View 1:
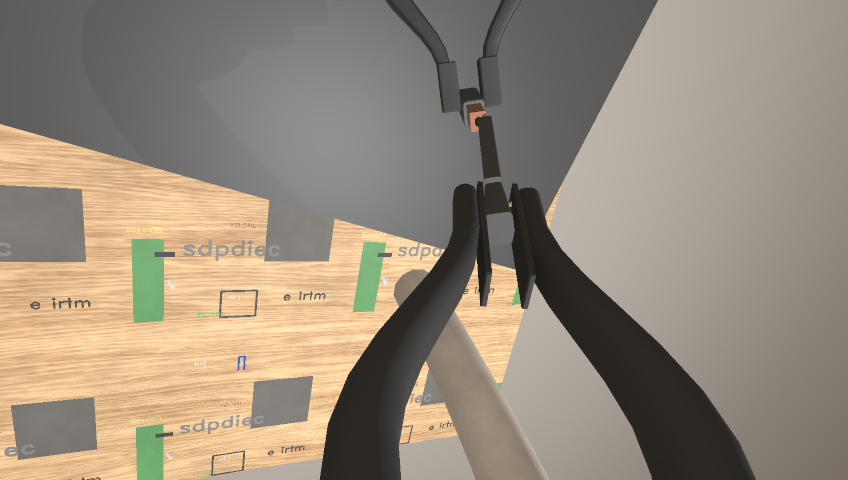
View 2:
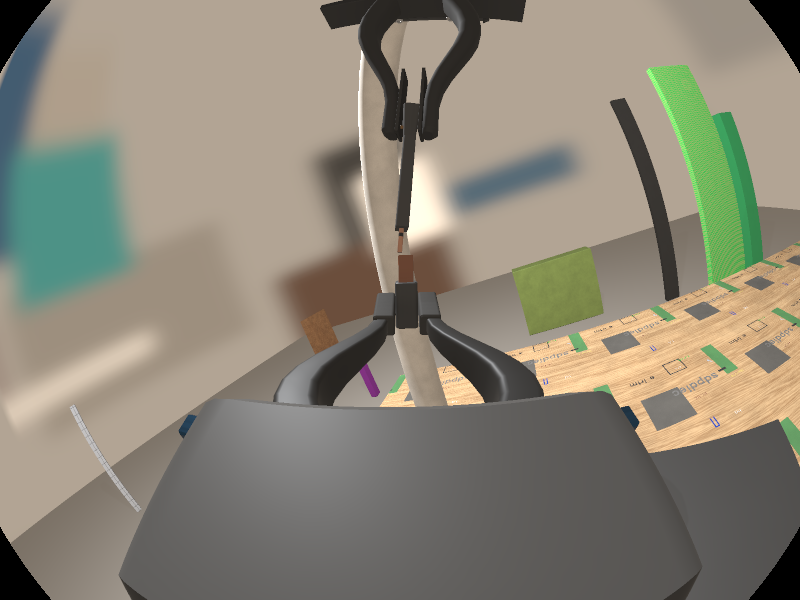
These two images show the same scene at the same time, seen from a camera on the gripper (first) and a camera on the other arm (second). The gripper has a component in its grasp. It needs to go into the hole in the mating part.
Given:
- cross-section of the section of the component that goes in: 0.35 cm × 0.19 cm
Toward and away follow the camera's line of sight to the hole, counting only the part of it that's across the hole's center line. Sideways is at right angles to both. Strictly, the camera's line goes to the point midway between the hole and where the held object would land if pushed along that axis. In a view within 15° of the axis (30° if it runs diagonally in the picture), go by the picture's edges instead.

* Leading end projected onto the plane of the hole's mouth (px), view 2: (399, 255)
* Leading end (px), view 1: (484, 117)
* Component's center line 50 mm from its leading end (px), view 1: (494, 191)

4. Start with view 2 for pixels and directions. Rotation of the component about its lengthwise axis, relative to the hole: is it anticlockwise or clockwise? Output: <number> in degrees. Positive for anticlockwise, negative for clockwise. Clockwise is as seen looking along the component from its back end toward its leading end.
+4
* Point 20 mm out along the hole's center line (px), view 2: (404, 206)
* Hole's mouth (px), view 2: (405, 255)
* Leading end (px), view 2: (399, 252)

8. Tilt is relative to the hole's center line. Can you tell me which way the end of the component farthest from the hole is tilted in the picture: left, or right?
Right

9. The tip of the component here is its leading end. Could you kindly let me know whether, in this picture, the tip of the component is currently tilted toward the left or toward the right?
The tip is tilted toward the left.
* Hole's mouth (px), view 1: (478, 121)

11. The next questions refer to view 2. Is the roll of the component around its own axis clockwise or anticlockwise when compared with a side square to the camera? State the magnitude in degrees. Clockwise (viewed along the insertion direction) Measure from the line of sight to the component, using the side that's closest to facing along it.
Unclear from this view: somewhere between 8° clockwise and 45° anticlockwise. A closer look or another angle would help.

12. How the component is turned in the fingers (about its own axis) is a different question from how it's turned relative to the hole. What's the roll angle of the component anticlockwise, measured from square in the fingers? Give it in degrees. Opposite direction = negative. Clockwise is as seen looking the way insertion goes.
+14
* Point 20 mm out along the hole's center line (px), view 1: (486, 139)
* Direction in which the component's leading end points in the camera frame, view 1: [0.04, -0.62, 0.78]

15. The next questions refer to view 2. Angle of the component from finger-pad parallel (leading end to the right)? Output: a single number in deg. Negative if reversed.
0
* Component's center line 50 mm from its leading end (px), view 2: (409, 141)
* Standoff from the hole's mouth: 1.1 mm

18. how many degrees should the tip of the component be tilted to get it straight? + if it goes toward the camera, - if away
-7°

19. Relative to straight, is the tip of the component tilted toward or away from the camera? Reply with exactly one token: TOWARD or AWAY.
TOWARD
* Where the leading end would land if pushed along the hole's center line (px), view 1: (484, 117)

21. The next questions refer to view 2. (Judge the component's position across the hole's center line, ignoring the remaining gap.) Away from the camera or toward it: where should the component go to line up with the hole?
Away from it
